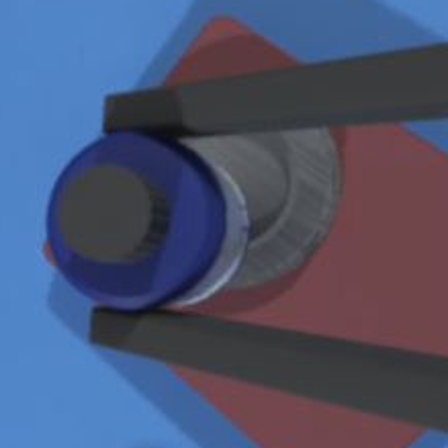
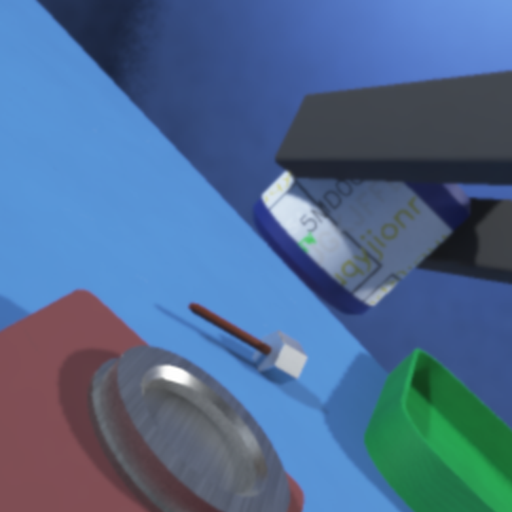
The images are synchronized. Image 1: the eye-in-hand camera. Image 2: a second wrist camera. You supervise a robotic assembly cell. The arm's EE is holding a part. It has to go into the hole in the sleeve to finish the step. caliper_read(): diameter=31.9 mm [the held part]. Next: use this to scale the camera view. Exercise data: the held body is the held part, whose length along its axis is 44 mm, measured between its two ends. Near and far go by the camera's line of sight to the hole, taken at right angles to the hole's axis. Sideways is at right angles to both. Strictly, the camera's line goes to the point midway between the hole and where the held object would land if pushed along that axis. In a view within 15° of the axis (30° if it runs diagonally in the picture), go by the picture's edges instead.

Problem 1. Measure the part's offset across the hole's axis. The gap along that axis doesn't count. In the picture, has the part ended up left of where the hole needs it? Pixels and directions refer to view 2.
Yes

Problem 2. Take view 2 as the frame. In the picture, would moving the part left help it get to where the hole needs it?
No

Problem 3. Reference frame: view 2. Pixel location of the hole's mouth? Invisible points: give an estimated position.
[206, 427]

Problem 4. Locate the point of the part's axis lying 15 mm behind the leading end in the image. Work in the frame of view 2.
[353, 213]

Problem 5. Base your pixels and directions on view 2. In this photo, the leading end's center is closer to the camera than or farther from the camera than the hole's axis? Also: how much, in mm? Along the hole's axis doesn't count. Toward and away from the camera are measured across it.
8.4 mm closer

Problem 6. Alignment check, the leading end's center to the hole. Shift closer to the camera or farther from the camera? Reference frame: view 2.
farther

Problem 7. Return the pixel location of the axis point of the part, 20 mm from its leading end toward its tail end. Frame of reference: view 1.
[145, 223]

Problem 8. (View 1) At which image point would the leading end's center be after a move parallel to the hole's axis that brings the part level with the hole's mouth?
[217, 231]

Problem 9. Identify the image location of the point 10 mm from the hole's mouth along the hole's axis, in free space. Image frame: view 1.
[210, 181]

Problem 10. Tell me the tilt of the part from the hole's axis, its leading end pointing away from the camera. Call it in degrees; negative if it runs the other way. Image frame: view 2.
-2

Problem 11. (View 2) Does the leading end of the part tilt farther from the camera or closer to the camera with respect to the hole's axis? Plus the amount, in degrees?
2° closer

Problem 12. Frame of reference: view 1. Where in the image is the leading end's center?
[172, 230]

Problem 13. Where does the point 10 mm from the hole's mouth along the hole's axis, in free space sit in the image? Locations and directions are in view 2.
[233, 398]

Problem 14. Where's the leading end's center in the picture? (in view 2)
[301, 264]

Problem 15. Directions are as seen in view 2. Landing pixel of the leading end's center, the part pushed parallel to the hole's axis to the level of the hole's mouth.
[166, 410]

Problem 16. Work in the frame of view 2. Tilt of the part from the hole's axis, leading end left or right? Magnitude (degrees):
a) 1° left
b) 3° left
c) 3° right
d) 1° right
b

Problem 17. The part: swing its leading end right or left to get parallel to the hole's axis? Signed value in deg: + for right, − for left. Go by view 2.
+3

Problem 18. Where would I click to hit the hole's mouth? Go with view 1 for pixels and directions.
[218, 183]

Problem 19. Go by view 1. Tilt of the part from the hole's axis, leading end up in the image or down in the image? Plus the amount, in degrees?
3° down

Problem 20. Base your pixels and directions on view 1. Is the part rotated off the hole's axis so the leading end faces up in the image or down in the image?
down

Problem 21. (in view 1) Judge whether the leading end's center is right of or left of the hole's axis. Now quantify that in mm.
0.2 mm left
